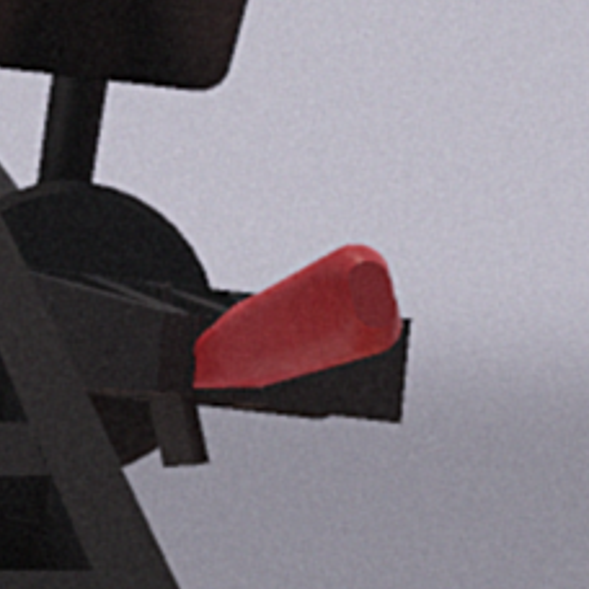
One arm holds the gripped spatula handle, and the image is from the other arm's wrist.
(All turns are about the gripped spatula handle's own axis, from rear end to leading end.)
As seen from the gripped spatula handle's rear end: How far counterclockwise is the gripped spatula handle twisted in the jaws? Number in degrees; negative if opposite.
-17
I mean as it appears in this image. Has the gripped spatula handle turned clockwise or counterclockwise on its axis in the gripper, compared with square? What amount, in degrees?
17 degrees counterclockwise
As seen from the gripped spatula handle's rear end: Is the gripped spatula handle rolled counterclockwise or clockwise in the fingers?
Clockwise
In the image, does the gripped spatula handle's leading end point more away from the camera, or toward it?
Toward
